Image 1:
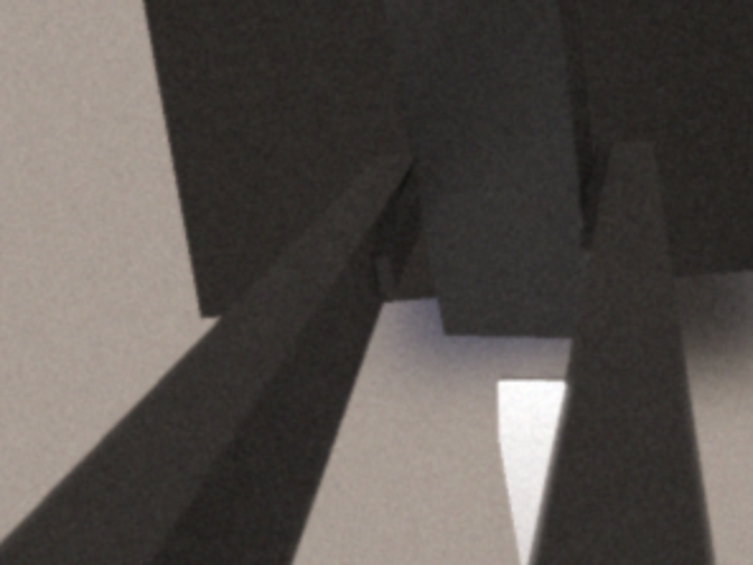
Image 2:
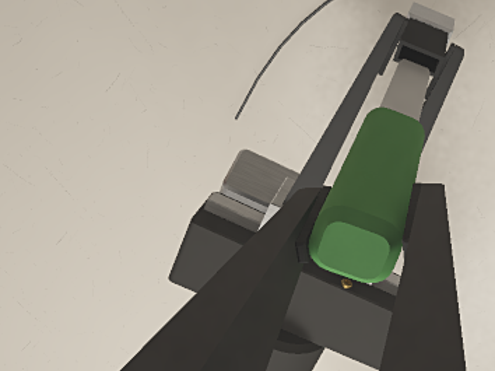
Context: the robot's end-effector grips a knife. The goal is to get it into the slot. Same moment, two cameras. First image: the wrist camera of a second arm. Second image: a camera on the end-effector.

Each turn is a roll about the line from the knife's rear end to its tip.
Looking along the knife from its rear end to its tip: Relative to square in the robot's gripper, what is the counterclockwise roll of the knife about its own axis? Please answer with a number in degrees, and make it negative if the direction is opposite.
-25
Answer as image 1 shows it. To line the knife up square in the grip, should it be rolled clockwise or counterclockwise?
clockwise
